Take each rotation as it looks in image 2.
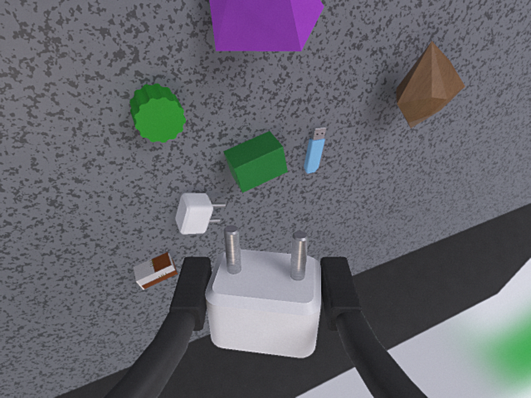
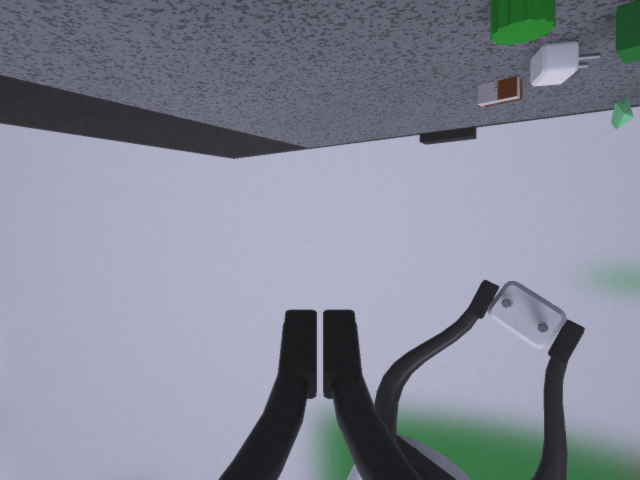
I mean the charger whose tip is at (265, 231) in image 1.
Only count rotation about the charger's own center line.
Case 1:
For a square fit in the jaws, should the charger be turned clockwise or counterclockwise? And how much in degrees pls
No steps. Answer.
counterclockwise, 8°
